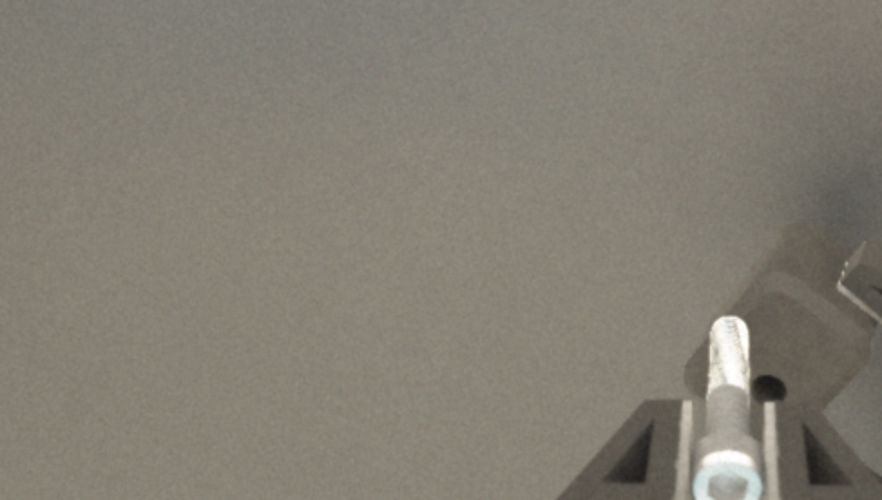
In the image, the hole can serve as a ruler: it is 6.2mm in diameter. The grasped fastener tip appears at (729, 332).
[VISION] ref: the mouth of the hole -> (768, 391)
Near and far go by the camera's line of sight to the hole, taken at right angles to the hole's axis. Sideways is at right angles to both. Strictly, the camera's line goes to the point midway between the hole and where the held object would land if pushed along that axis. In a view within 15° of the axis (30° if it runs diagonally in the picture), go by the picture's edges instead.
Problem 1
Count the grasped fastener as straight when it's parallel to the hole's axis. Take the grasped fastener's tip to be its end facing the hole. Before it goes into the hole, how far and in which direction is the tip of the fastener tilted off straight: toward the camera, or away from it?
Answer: 5.2° away from the camera
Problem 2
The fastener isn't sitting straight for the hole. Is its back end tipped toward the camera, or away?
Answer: Toward
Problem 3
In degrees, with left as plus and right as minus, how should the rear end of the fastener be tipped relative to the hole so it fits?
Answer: +12.6°
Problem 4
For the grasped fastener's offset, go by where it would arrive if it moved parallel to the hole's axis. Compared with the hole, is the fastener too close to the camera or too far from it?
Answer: Too close
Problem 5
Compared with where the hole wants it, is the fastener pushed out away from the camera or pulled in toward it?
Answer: Pulled in
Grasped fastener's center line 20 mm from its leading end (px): (728, 397)
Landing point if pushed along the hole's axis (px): (733, 324)
